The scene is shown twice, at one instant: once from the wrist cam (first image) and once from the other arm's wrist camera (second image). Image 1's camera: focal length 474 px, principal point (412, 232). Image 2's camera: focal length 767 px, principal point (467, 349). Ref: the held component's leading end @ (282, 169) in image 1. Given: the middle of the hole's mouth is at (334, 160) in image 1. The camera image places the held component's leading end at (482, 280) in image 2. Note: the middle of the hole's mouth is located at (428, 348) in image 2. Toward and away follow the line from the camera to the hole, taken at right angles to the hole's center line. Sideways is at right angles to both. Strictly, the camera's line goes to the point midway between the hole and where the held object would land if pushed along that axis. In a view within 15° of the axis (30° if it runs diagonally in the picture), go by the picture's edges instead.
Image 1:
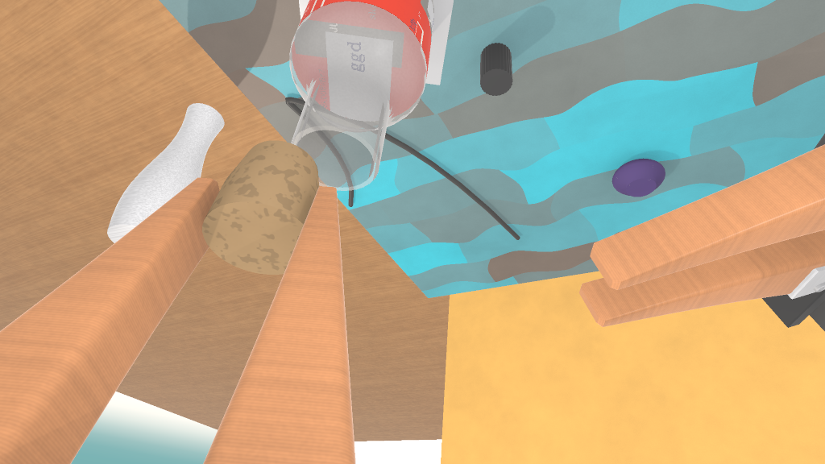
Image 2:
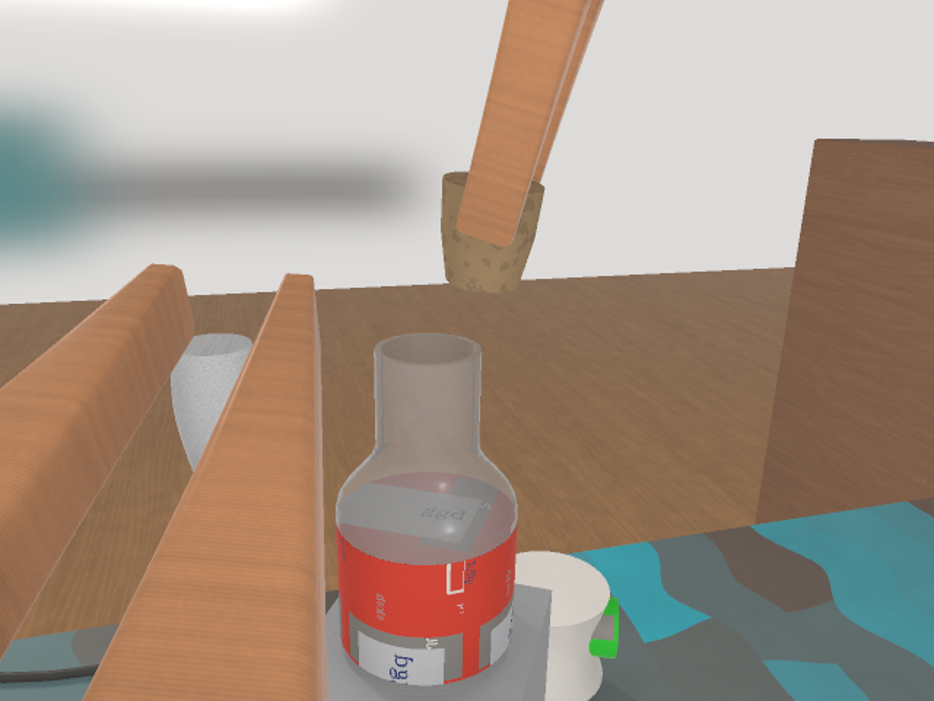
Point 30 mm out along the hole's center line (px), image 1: (315, 233)
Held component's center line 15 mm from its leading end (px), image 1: (270, 205)
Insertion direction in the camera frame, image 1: [0.09, -0.80, 0.59]
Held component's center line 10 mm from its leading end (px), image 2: (486, 246)
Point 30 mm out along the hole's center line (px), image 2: (428, 240)
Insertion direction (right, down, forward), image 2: [-0.02, 0.95, 0.31]
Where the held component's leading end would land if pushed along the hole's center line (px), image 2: (480, 341)
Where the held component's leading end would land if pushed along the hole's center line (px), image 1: (297, 128)
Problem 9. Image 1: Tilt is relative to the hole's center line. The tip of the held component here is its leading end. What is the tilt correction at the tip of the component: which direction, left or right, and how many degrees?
Right, 2°
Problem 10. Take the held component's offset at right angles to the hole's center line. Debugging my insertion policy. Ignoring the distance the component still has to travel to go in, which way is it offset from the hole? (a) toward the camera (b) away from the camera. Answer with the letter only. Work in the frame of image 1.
a
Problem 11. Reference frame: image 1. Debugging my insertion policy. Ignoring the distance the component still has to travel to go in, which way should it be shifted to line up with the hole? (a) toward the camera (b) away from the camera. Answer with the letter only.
b
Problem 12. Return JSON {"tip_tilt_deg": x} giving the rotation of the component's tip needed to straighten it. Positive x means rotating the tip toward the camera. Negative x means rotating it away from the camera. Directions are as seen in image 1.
{"tip_tilt_deg": 7}
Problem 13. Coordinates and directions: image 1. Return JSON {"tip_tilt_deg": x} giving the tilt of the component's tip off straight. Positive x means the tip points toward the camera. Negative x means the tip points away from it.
{"tip_tilt_deg": -7}
